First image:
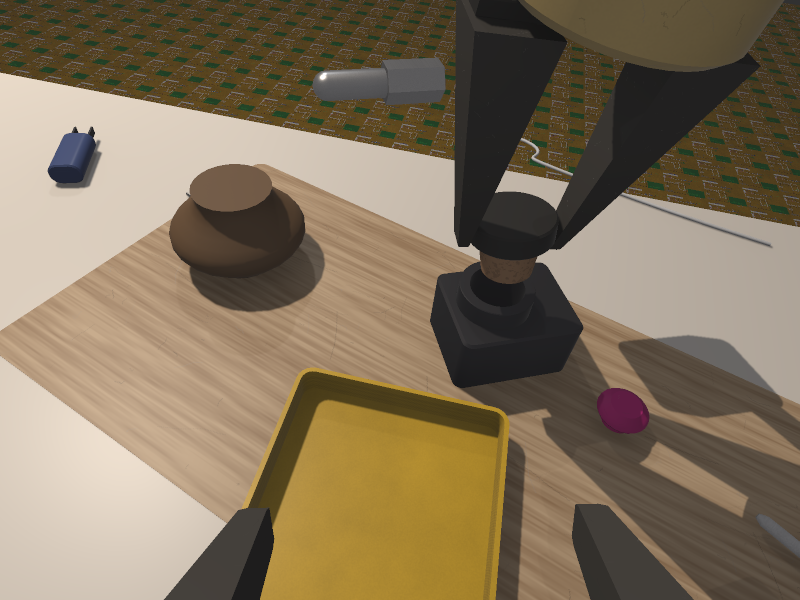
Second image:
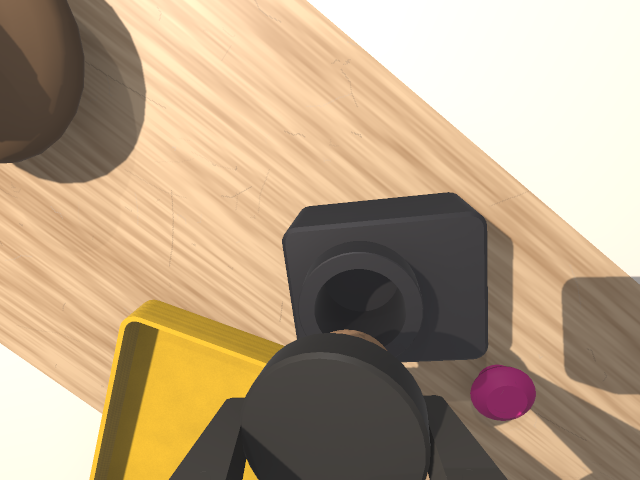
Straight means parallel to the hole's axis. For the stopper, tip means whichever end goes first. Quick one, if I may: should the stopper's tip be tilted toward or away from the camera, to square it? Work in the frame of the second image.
Toward

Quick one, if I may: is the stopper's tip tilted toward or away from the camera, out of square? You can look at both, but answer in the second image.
Away

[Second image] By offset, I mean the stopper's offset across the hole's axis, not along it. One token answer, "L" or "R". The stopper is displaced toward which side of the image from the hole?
L

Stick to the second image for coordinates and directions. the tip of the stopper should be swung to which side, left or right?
left

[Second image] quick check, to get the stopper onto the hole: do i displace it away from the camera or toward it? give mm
toward the camera, 8 mm

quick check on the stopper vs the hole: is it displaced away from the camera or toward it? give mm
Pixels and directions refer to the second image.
away from the camera, 8 mm

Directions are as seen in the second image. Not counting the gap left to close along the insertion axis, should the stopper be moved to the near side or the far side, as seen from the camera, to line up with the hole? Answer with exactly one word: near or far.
near
